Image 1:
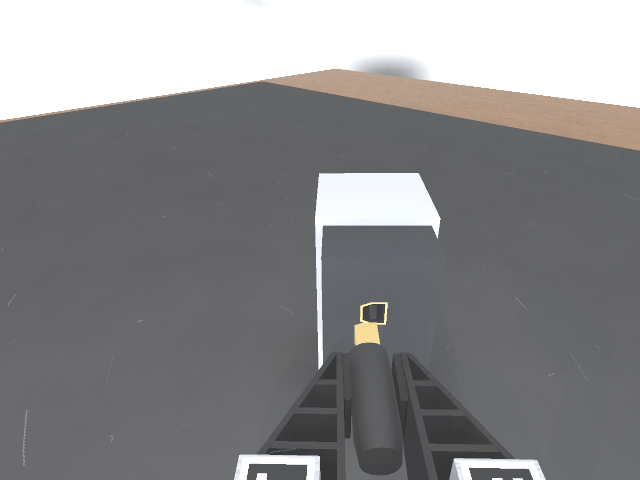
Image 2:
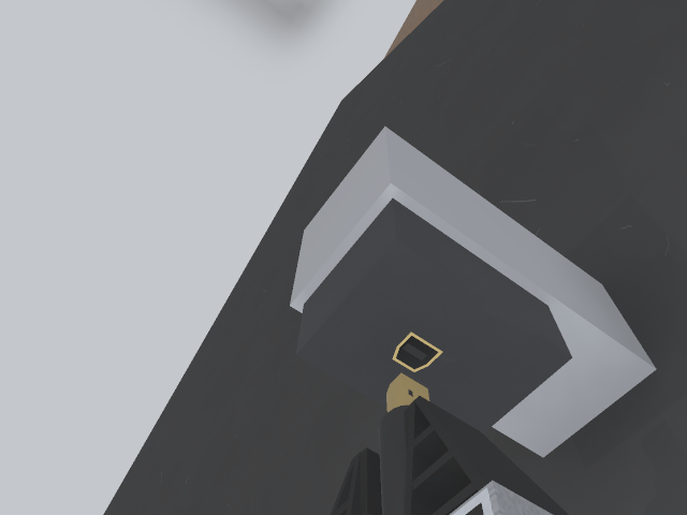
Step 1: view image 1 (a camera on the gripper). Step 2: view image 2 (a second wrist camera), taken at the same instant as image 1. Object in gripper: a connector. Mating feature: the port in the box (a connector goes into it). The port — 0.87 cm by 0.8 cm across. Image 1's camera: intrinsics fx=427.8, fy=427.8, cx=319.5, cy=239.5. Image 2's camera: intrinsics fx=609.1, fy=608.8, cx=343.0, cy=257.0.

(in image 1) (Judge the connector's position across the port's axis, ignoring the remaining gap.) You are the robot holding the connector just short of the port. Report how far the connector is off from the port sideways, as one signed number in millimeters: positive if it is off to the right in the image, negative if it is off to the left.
-4 mm
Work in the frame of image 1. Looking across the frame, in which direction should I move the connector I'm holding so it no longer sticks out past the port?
To the right.
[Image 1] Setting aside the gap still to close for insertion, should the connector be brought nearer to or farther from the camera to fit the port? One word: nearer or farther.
farther
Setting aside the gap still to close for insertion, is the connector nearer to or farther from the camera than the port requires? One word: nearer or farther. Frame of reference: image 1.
nearer
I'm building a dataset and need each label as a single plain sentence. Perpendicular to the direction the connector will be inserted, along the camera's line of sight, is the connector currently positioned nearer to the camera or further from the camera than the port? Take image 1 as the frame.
It is positioned nearer to the camera.
